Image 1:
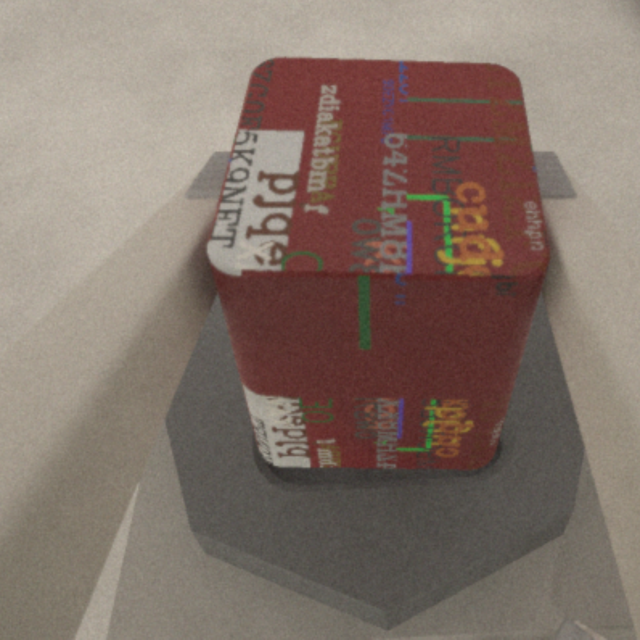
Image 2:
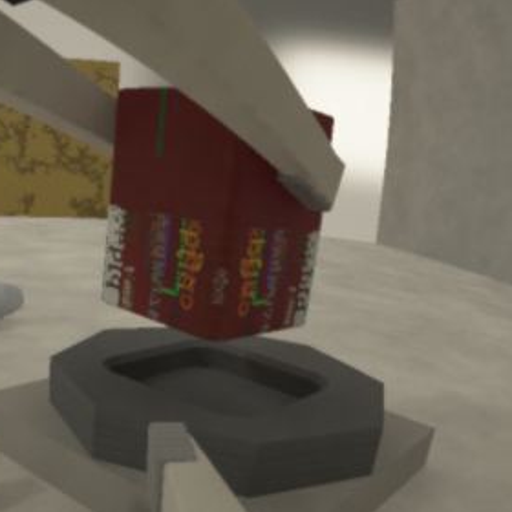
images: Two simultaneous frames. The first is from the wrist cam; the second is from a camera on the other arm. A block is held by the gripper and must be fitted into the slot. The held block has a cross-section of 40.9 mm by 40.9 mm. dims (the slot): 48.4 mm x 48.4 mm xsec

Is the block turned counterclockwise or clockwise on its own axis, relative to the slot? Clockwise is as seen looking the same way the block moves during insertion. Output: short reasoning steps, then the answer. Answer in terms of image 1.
Across its lower end, its midline runs from (274, 356) to (486, 360)
Matched to the slot, that would run from (273, 361) to (485, 355)
So it's rolled about 3° clockwise
So: clockwise
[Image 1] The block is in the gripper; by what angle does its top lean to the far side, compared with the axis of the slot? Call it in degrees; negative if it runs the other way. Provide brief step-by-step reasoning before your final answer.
Lower end at (380, 358)
50 mm back along its center line: (383, 174)
If it were straight, that would be at (370, 174)
The difference has a component of 0.9 px to the near side
At about 5.21 px/mm, that's 0.9 / 5.21 = 0.2 mm
Its top leans asin(0.2 / 50) = 0° that way
So: 0
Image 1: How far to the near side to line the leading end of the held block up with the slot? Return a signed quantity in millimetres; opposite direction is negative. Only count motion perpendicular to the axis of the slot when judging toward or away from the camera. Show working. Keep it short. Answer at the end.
Image 1: lower end at (380, 358), slot at (382, 361)
Image 2: lower end at (204, 311), slot at (219, 371)
Let g be the gap along the axis, d the offset away from image 1's camera, and s the offset to the right in image 1
s ≈ -0.4 mm
In image 1 it looks 0.6 mm out along the axis: 0.49 g + 0.87 d = 0.6
In image 2 it looks 15.0 mm out along the axis: 0.95 g + 0.25 d - 0.17 s = 15.0
Solving: g = 18.2 mm, d = -9.6 mm
So: -9.6
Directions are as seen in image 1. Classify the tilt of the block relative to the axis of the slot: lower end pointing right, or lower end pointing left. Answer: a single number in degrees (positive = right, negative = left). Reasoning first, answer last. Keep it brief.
Lower end at (380, 358)
50 mm back along its center line: (383, 174)
If it were straight, that would be at (370, 174)
The difference has a component of 12.8 px right
At about 7.19 px/mm, that's 12.8 / 7.19 = 1.8 mm
Its top leans asin(1.8 / 50) = 2° that way, so its lower end points left
So: -2
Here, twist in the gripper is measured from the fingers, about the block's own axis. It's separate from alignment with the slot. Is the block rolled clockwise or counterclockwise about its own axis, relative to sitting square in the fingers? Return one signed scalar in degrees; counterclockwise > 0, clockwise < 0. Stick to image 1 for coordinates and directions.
0
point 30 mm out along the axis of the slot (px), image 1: (378, 279)
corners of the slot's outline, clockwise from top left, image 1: (278, 273), (481, 265), (511, 470), (258, 483)
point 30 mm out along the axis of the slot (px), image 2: (231, 265)
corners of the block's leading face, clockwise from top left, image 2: (96, 300), (198, 288), (308, 325), (212, 343)
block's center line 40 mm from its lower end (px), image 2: (222, 157)
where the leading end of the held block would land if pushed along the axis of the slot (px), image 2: (197, 377)
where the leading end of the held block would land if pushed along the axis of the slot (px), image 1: (382, 403)
